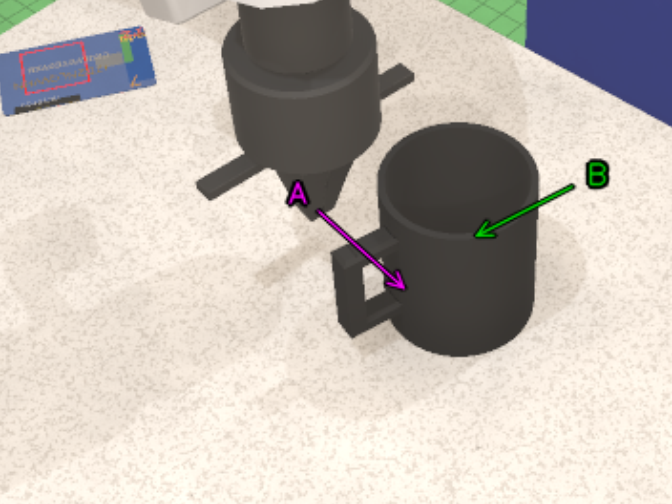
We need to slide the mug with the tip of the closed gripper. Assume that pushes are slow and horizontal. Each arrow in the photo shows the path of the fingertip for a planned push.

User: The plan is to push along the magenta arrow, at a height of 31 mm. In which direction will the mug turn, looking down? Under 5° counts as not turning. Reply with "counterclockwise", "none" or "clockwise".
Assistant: counterclockwise
